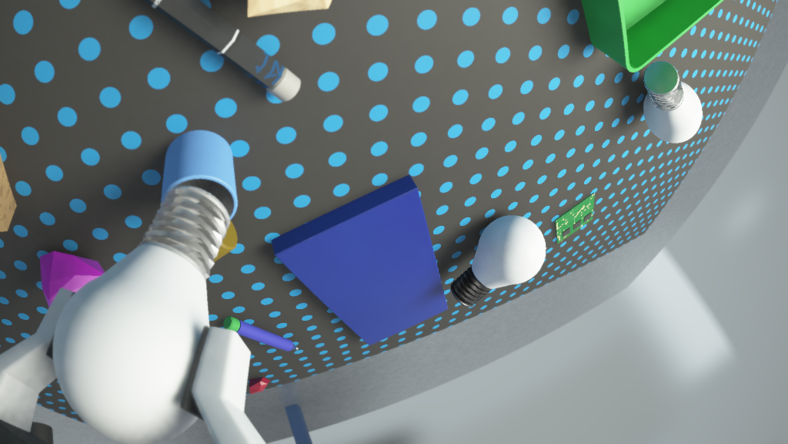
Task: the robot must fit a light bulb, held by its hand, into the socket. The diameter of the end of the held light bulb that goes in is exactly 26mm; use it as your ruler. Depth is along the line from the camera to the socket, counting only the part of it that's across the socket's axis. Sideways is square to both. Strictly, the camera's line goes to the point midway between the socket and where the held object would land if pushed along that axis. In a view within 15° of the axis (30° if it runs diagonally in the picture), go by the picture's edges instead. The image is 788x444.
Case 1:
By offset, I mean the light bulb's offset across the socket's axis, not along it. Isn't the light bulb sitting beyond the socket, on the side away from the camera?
No
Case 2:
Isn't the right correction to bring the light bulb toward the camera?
No
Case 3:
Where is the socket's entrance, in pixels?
(199, 206)
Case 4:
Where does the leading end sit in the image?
(198, 210)
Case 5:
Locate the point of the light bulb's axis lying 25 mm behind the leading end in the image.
(170, 268)
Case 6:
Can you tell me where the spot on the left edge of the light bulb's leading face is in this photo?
(169, 200)
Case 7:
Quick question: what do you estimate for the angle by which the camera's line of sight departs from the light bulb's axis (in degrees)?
56
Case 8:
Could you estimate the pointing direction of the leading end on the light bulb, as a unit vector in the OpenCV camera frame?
[0.06, -0.75, 0.66]
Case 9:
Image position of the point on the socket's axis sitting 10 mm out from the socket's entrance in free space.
(199, 226)
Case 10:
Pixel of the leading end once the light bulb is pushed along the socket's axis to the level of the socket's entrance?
(198, 197)
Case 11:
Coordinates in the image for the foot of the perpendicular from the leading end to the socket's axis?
(199, 219)
